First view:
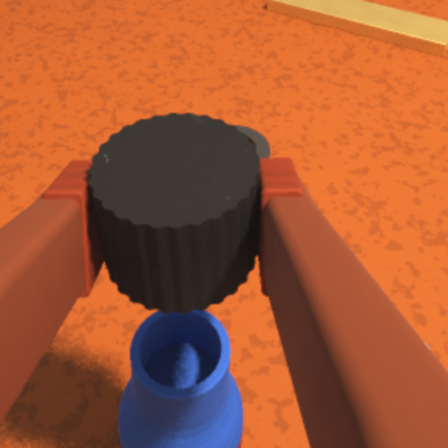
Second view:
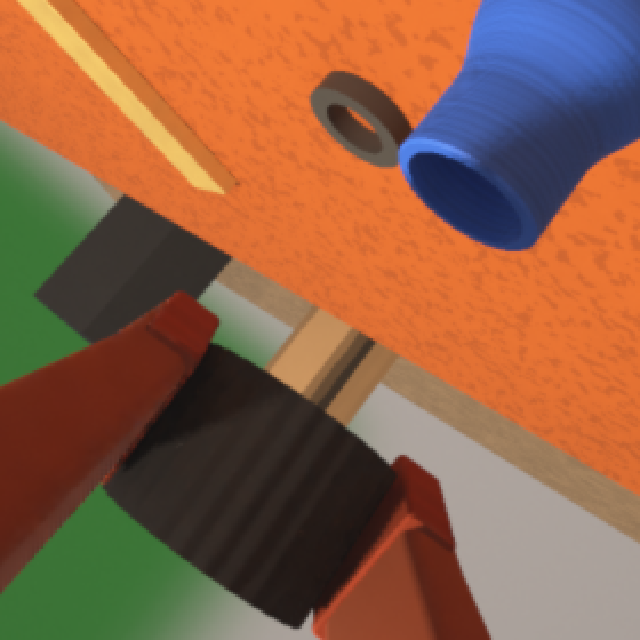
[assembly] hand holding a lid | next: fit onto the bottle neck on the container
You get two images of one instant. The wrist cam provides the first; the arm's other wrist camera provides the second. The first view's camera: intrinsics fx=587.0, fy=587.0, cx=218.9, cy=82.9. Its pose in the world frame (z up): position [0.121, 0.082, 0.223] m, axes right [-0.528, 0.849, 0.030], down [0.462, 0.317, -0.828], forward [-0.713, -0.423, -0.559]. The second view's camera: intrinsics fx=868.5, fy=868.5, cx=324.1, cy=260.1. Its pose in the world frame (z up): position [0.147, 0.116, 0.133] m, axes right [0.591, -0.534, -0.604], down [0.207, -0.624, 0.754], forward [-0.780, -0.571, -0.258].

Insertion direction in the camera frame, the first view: [-0.03, 0.83, 0.56]

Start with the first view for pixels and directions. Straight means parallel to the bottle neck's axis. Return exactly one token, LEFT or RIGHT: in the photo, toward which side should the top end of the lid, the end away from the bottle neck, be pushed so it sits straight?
RIGHT
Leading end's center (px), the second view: (300, 409)
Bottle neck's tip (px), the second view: (463, 199)
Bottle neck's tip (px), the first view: (180, 347)
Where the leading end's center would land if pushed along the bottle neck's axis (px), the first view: (182, 357)
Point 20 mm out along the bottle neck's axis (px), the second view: (393, 291)

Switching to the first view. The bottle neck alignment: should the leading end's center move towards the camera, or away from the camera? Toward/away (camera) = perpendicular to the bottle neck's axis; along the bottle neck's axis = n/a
Away

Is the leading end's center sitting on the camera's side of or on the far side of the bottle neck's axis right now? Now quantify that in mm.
Camera's side, 3 mm
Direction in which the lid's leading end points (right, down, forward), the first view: [0.02, 0.83, 0.56]
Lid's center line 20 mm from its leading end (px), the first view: (176, 181)
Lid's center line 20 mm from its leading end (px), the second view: (220, 525)
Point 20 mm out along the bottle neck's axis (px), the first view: (179, 302)
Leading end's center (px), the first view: (181, 246)

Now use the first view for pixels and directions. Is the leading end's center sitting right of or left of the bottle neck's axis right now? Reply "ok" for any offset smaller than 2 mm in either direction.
ok
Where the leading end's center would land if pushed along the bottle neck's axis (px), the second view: (467, 192)
